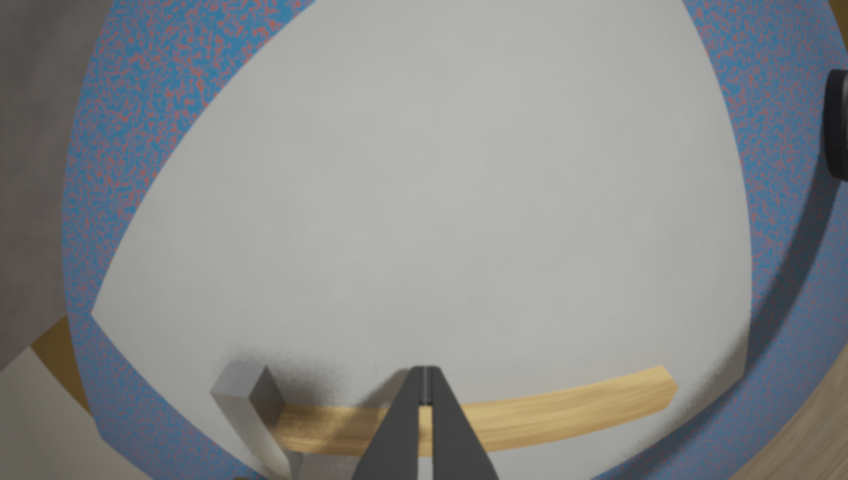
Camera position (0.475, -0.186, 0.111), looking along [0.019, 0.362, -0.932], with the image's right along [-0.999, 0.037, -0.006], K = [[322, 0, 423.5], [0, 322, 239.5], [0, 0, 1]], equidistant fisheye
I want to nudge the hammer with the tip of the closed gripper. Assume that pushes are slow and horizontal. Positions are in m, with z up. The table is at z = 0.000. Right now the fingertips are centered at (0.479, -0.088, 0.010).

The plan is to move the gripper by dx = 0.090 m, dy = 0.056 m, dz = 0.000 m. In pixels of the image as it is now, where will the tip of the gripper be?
(274, 427)

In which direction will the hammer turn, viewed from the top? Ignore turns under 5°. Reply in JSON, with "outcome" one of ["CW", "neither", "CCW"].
{"outcome": "neither"}

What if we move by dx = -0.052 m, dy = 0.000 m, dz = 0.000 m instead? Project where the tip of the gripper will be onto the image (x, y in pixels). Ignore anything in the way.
(543, 360)

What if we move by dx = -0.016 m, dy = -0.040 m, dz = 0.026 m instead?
(474, 330)
